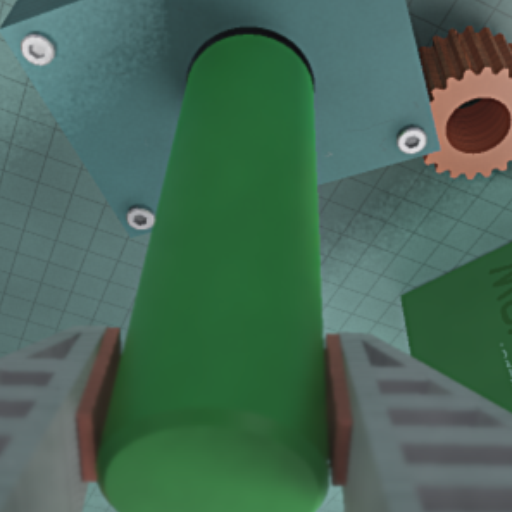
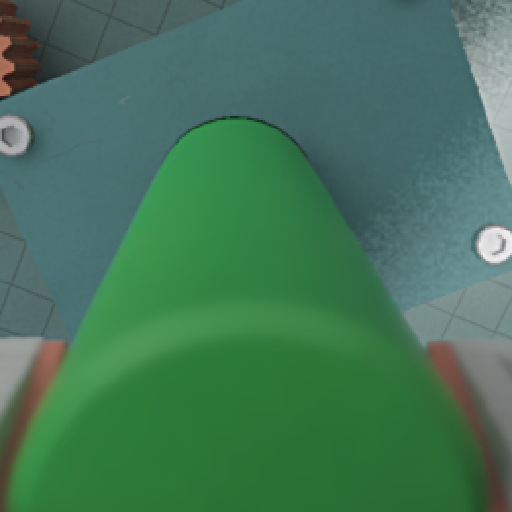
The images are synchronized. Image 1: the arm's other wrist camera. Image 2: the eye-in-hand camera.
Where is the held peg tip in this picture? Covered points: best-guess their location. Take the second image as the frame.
(235, 199)

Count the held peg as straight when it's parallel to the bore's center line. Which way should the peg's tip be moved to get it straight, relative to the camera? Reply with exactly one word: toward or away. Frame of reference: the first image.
toward

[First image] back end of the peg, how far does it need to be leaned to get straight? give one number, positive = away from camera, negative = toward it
+2.2°

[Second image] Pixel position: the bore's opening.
(236, 199)

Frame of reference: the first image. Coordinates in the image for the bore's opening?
(250, 87)

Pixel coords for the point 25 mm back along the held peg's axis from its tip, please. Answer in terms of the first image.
(244, 158)

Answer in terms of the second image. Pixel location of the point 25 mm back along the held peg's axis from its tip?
(237, 236)

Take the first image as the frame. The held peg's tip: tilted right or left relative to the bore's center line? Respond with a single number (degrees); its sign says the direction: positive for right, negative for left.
1.3

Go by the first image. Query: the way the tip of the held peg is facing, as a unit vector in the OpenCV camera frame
[0.00, -0.65, 0.76]

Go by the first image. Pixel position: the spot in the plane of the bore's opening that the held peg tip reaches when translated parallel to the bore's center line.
(250, 89)

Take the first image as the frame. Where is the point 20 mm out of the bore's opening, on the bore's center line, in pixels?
(247, 142)

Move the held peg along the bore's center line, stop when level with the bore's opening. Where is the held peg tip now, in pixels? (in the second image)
(235, 197)

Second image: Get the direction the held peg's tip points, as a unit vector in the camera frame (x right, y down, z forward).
[-0.02, -0.24, 0.97]

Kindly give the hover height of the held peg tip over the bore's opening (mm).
1.5

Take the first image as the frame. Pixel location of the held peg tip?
(250, 92)

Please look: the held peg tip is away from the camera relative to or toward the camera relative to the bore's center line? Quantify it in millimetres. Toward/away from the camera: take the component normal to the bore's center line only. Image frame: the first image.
0.2 mm away
